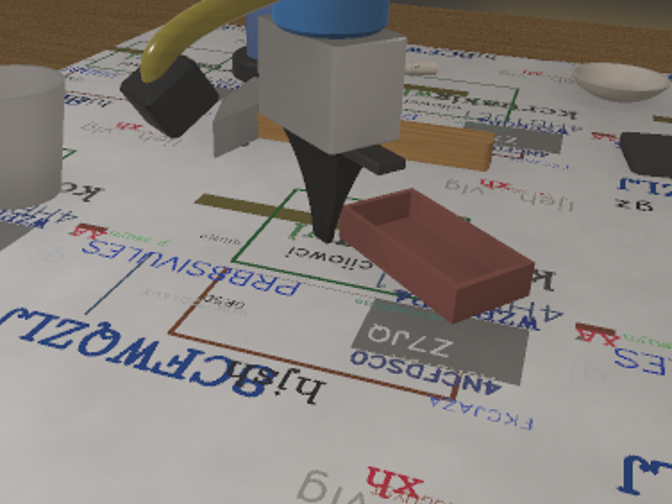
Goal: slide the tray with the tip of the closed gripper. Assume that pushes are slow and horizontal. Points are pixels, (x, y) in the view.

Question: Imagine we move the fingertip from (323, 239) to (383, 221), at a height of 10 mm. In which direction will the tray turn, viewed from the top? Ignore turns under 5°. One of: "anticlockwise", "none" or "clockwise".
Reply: clockwise
